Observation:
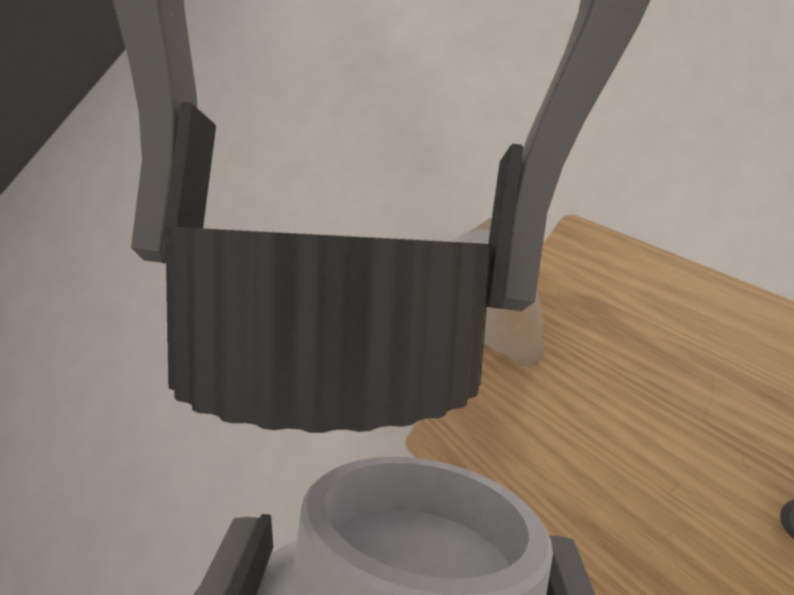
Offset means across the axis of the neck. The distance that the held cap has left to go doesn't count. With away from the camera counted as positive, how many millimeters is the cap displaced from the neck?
-4.6 mm
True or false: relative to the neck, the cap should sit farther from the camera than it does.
True
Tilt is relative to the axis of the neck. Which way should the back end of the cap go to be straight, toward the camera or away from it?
Away from the camera, by 4°.
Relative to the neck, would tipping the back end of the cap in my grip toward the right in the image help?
Yes
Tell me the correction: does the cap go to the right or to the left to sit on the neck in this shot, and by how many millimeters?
To the right, 22.5 millimeters
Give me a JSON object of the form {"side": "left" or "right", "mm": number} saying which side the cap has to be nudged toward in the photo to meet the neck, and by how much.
{"side": "right", "mm": 22.5}
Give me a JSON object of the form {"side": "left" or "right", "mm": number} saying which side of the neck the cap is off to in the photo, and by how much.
{"side": "left", "mm": 22.5}
